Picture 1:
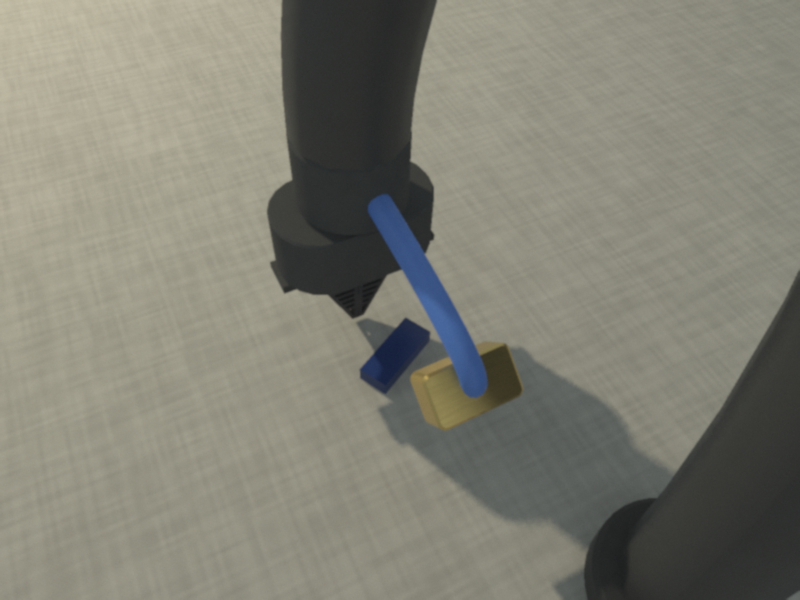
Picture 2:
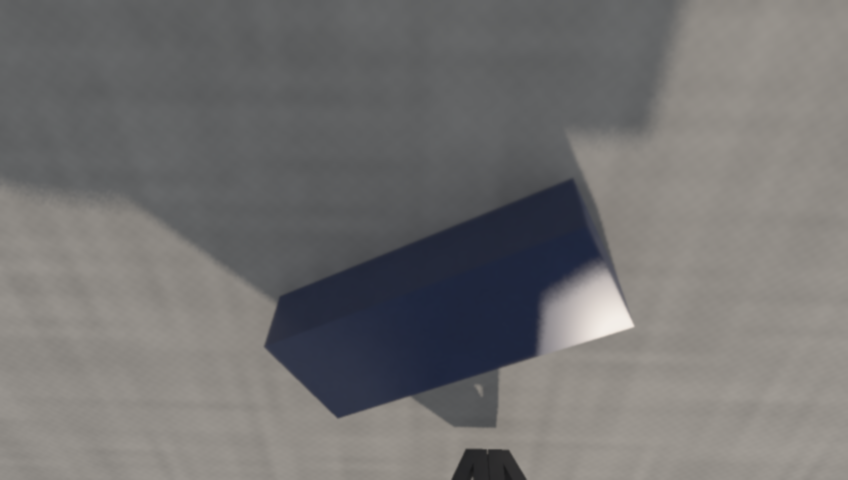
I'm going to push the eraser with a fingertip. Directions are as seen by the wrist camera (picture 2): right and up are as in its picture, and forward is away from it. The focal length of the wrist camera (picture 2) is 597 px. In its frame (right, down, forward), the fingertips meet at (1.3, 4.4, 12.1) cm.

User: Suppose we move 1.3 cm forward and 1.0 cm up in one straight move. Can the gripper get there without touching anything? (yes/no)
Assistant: no
